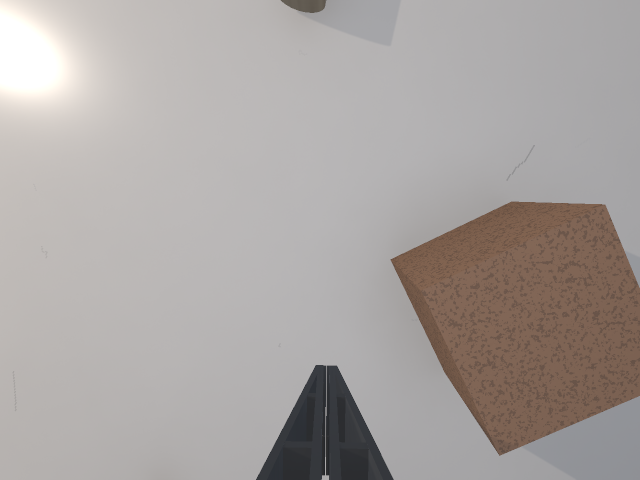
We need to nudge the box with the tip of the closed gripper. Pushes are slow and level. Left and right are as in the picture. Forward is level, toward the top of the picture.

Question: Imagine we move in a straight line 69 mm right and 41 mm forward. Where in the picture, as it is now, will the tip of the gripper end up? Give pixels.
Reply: [518, 271]

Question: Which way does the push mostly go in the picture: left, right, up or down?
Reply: right

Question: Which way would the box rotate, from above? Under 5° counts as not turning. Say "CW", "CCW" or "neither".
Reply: CW

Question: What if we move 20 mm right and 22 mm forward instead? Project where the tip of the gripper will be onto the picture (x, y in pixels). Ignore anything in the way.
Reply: [380, 322]

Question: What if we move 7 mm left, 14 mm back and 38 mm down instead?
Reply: [311, 368]
